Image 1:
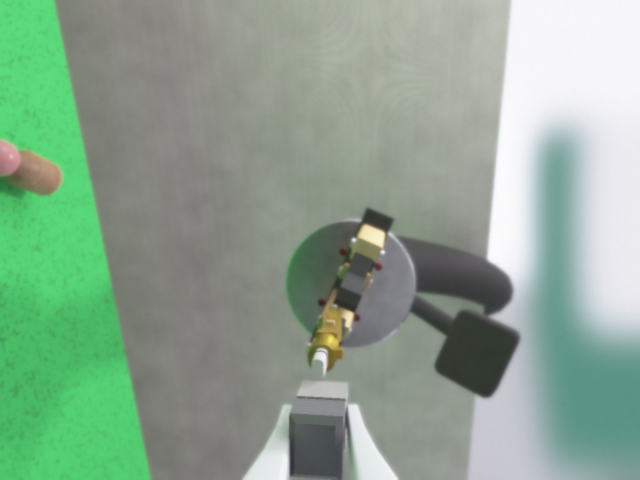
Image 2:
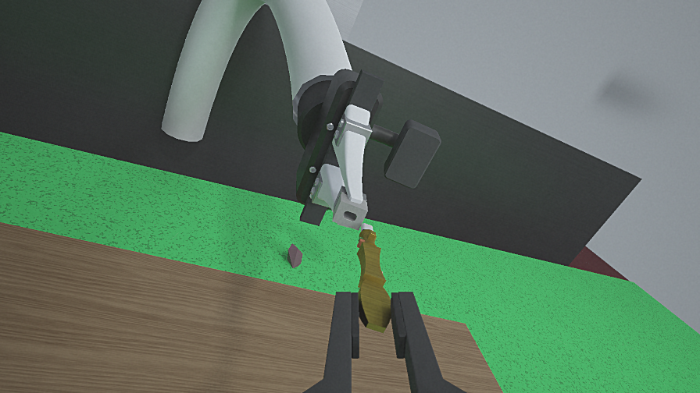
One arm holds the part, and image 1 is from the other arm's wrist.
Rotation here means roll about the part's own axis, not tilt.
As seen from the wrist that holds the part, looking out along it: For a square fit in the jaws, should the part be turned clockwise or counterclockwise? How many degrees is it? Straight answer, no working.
Counterclockwise, 22°
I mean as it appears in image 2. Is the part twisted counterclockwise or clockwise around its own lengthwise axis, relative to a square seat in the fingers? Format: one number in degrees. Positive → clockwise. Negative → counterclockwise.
22
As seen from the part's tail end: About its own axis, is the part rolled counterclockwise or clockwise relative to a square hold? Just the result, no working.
Clockwise
